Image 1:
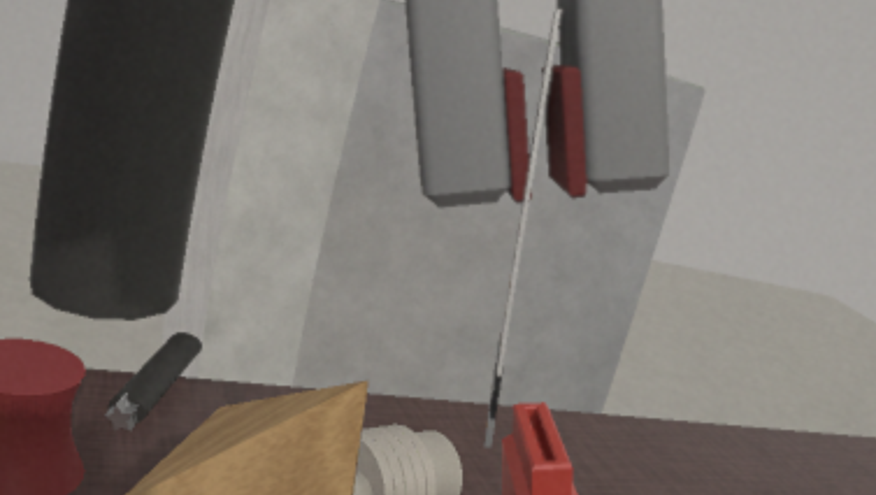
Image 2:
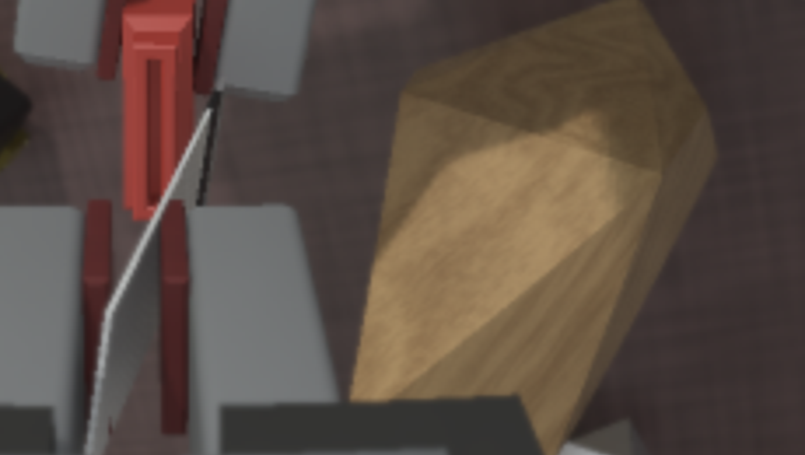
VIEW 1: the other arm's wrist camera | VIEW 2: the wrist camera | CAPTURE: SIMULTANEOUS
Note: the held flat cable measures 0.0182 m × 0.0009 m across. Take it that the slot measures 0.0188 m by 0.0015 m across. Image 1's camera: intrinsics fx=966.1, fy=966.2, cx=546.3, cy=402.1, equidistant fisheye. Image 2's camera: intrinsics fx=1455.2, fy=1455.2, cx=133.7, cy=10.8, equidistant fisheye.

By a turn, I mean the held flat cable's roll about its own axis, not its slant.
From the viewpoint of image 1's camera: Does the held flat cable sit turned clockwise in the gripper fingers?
Yes

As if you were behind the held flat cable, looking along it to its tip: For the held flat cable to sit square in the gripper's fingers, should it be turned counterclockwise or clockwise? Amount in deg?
8 deg counterclockwise

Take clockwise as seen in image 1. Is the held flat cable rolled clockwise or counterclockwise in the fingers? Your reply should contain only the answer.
Clockwise

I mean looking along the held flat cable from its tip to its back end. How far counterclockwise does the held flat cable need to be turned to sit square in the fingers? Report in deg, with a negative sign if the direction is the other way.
-8

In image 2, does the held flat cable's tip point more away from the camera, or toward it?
Away
